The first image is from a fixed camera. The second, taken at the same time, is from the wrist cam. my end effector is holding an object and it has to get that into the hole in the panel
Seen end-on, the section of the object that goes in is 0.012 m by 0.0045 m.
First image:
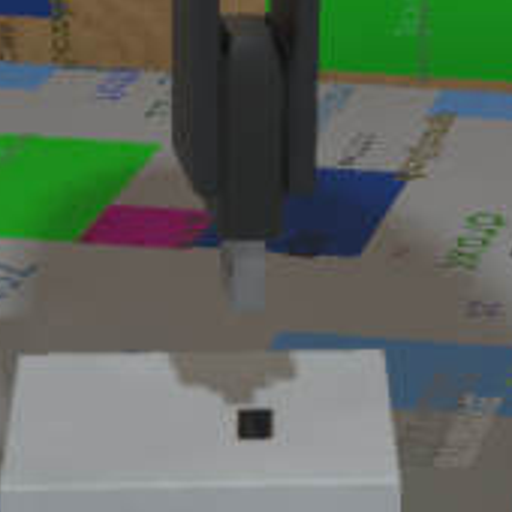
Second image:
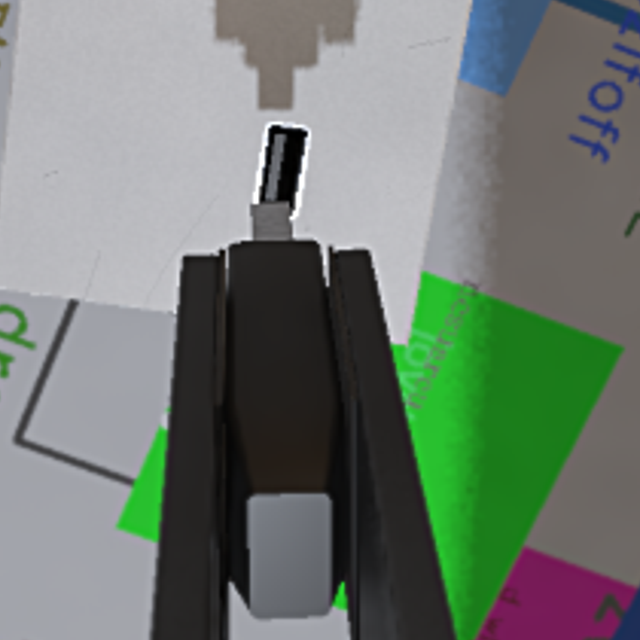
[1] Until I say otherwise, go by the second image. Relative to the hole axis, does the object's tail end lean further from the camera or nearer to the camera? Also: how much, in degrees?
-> 1.1° further
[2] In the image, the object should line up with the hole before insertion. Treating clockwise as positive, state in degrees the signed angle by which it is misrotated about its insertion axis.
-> -9.3°
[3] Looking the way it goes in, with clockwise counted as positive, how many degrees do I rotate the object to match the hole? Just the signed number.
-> +9.3
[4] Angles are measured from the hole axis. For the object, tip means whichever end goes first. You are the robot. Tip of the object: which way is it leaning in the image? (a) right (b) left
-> b
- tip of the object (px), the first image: (242, 298)
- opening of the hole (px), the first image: (255, 424)
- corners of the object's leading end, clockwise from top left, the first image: (220, 285), (250, 284), (263, 312), (233, 313)
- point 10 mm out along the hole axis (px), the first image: (253, 362)
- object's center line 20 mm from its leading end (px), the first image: (243, 171)
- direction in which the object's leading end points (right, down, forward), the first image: [-0.07, 0.89, 0.45]
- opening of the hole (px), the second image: (281, 170)
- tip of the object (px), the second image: (270, 249)
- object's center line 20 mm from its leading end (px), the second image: (278, 364)
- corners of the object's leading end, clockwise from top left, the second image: (250, 201), (289, 200), (291, 295), (252, 296)
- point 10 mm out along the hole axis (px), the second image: (282, 208)
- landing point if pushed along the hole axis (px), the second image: (271, 167)
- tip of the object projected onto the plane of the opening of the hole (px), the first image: (245, 423)
